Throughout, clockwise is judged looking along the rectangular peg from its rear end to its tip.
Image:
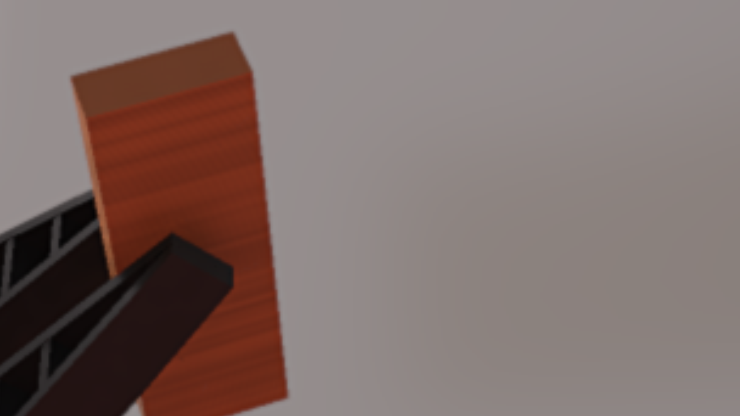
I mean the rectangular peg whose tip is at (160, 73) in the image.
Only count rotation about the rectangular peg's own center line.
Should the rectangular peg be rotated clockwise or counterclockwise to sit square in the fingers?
counterclockwise
